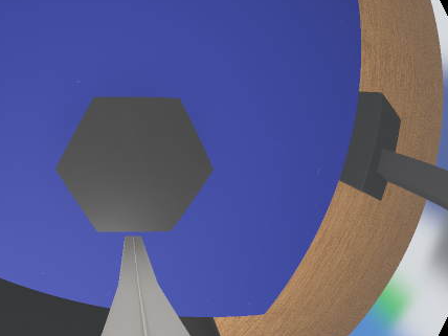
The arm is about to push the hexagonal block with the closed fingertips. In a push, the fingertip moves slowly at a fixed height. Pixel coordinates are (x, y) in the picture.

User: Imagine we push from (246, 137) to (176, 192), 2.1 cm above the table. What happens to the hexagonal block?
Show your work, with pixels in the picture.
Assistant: In the picture, it goes mostly left.
The center of mass is at (134, 161).
The push's line passes below the center of mass.
Pushing left, below the center of mass, turns it clockwise.
Answer: It slides, and turns clockwise by about 25° (seen from above).
